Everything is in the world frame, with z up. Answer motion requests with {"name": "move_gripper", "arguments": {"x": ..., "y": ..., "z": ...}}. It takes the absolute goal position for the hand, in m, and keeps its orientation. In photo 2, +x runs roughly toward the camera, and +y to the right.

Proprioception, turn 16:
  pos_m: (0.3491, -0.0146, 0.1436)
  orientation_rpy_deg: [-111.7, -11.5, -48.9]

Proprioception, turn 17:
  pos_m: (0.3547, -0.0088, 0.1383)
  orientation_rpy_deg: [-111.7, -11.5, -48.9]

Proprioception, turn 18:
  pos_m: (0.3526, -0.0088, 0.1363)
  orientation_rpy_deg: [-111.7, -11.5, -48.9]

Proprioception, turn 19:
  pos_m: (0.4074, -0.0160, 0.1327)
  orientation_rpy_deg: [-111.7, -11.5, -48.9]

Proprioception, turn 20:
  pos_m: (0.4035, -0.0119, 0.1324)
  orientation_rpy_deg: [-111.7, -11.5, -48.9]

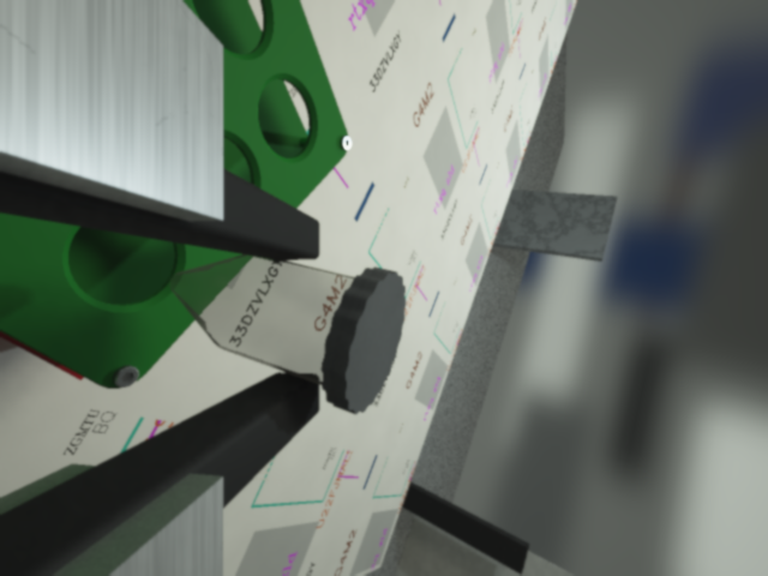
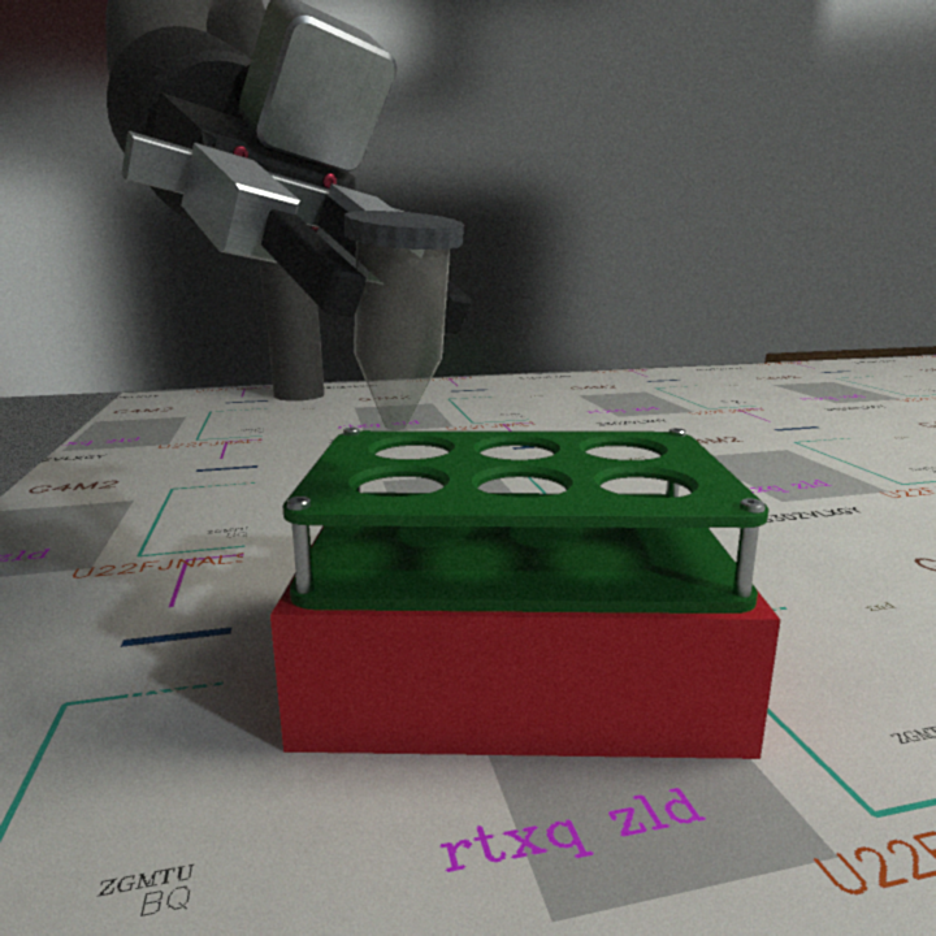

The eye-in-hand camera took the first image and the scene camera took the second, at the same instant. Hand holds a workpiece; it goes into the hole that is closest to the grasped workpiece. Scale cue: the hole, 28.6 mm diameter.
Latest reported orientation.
[-111.7, -11.5, -48.9]
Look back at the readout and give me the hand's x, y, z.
(0.4035, -0.0119, 0.1324)
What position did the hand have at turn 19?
(0.4074, -0.0160, 0.1327)
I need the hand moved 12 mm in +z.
{"name": "move_gripper", "arguments": {"x": 0.4035, "y": -0.0119, "z": 0.1444}}
